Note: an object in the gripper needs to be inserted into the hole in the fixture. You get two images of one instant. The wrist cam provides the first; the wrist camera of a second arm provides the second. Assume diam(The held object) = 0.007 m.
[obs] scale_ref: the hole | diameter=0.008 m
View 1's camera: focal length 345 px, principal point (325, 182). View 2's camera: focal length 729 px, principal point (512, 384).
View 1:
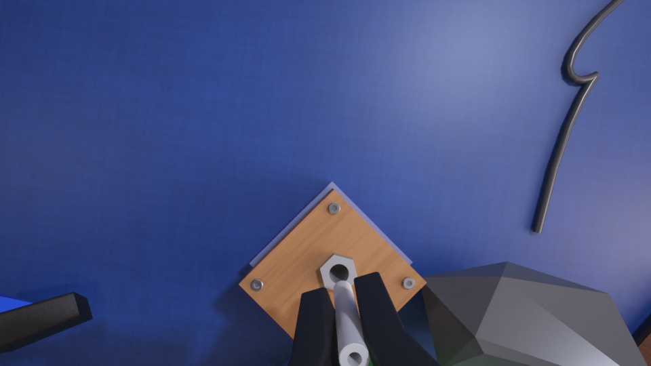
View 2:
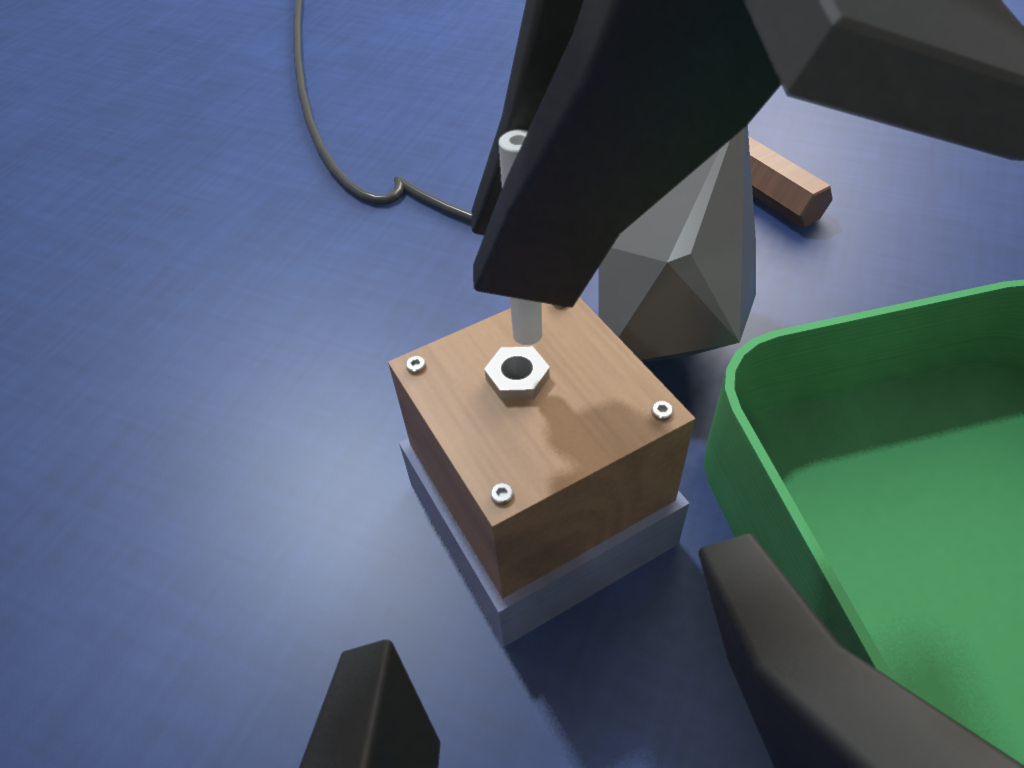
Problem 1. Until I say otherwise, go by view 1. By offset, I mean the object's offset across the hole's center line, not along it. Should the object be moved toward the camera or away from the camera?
toward the camera
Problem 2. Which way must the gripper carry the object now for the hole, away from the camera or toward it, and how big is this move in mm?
Toward the camera, 3.0 mm.
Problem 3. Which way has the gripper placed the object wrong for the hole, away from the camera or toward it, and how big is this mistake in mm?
Away from the camera, 3.0 mm.
